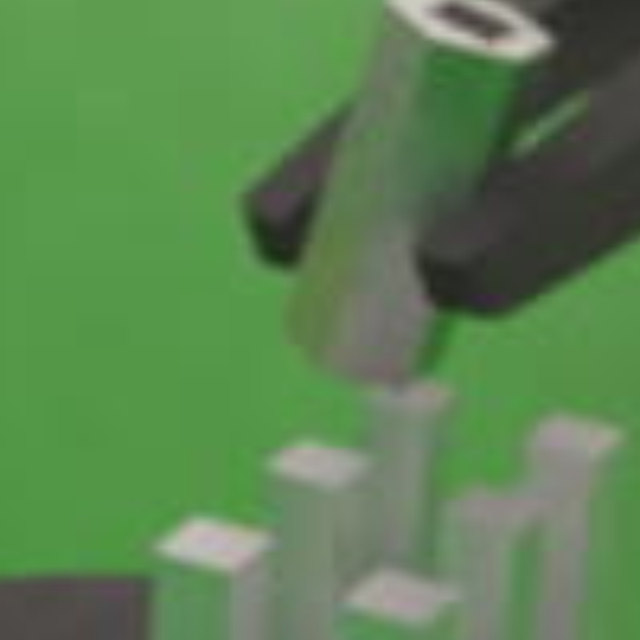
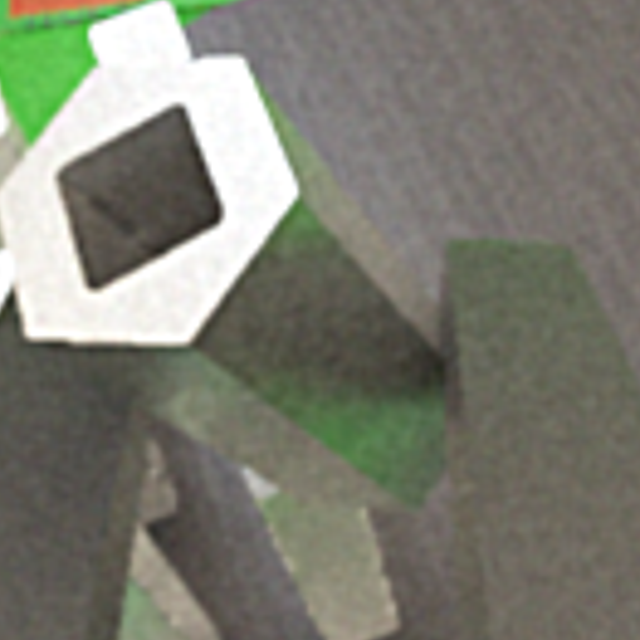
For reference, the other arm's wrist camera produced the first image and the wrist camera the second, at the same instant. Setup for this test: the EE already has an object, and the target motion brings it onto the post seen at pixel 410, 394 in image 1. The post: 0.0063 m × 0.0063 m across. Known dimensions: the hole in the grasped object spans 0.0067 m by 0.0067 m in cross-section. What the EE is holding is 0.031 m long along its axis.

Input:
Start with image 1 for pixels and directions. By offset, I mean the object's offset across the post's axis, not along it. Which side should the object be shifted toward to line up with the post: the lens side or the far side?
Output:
the lens side
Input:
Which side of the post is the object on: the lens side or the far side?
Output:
the far side
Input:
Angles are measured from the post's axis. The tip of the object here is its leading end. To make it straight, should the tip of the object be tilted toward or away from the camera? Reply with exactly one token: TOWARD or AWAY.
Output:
TOWARD
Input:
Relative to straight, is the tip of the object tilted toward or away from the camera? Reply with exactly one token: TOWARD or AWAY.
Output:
AWAY
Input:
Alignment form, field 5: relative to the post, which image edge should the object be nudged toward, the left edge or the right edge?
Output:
Right edge
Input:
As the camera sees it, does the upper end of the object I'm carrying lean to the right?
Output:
Yes
